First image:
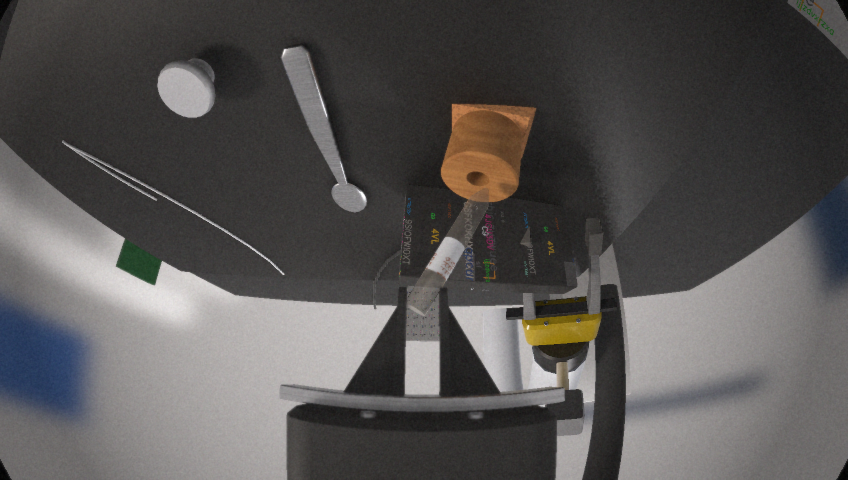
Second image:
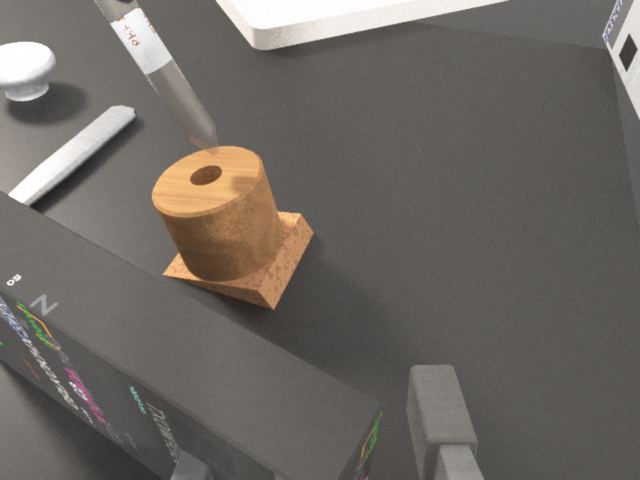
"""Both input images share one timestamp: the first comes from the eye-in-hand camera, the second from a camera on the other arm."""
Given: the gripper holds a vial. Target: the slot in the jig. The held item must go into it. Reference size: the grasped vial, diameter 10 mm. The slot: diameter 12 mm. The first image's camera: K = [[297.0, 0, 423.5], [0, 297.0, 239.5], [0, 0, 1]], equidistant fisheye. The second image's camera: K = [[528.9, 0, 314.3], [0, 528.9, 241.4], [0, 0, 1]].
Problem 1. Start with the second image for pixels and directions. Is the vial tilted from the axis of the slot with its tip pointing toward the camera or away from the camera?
Toward
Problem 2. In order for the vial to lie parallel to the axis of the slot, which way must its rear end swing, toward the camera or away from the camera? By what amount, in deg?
Toward, 11°
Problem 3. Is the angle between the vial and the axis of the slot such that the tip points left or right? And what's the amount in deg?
Right, 12°
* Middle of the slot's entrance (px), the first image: (477, 179)
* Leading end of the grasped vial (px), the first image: (486, 189)
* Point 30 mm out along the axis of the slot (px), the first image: (467, 229)
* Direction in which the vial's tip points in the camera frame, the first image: [0.51, -0.78, 0.35]
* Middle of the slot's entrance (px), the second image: (206, 175)
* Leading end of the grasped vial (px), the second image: (215, 153)
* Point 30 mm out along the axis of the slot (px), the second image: (175, 99)
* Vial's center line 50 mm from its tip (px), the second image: (125, 16)
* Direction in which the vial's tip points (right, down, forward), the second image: [0.44, 0.73, 0.53]
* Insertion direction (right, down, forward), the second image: [0.19, 0.72, 0.67]
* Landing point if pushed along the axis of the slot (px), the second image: (222, 171)
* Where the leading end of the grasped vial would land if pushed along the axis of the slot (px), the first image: (488, 177)
